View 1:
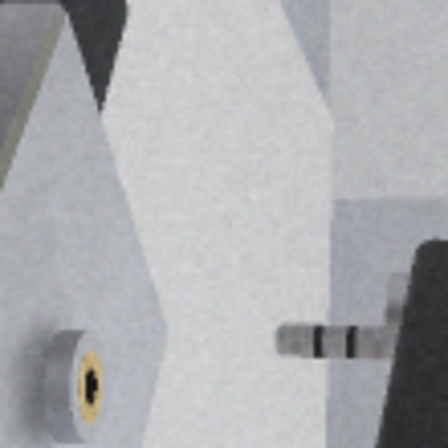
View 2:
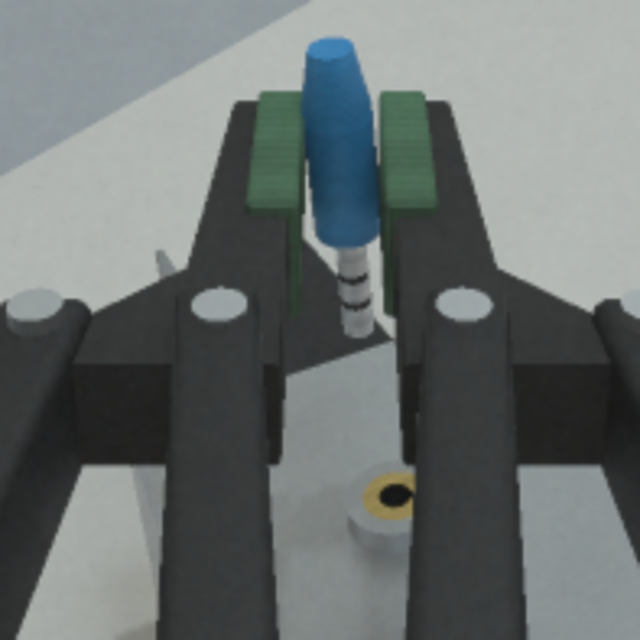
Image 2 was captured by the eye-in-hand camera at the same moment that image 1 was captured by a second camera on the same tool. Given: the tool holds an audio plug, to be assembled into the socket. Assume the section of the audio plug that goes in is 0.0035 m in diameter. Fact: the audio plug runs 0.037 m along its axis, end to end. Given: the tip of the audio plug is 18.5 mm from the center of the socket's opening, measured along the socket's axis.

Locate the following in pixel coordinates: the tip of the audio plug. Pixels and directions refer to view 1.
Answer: (276, 340)

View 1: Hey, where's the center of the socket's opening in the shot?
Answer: (90, 386)

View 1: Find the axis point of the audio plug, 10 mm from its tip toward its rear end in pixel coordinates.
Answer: (370, 342)

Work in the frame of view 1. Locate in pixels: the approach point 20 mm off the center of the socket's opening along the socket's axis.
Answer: (283, 383)

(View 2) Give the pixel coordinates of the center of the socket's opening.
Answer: (395, 495)

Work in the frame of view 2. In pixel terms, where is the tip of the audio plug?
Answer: (359, 331)

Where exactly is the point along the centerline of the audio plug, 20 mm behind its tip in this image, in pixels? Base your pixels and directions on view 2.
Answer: (344, 182)

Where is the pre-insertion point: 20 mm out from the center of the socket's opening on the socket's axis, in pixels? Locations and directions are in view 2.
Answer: (376, 349)

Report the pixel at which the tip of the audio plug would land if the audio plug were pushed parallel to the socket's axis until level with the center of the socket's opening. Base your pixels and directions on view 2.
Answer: (377, 463)

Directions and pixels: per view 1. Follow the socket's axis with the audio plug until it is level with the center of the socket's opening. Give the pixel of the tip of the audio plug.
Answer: (102, 343)

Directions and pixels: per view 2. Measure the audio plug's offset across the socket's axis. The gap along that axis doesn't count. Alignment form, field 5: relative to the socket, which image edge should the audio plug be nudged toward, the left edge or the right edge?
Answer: Right edge

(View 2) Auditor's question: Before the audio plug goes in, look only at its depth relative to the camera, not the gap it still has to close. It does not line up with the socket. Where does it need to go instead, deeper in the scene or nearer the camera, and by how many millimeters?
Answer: Nearer the camera, 5.8 mm

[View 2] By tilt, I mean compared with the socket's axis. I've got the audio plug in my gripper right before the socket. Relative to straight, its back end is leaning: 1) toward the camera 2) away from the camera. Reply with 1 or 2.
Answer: 1

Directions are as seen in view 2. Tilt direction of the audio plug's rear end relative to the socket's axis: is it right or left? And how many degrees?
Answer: 1° right
